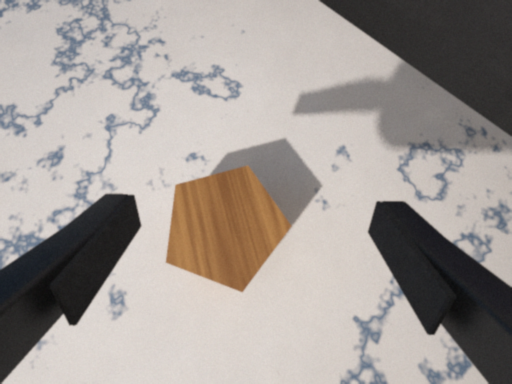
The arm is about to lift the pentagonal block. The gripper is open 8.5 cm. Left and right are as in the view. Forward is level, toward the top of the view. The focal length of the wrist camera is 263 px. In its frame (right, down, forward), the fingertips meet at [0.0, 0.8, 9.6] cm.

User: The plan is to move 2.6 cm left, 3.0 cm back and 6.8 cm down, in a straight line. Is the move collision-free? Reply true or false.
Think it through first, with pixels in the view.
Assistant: Path of the gripper's tip: [255, 213] to [209, 288]
Height above the table: 11.4 cm to 4.5 cm
Nothing is in the way.
Answer: true

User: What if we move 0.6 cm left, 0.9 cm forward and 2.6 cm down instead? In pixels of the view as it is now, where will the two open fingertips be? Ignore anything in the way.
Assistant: [152, 202] and [333, 207]

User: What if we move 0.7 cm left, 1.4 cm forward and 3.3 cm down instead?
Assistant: [156, 197] and [325, 201]

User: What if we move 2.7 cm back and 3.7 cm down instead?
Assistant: [164, 283] and [344, 288]

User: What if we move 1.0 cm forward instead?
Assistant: [141, 185] and [368, 191]

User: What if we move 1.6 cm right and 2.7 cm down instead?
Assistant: [198, 222] and [381, 227]

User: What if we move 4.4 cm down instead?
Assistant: [174, 228] and [335, 232]

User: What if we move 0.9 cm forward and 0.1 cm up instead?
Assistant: [140, 186] and [370, 193]
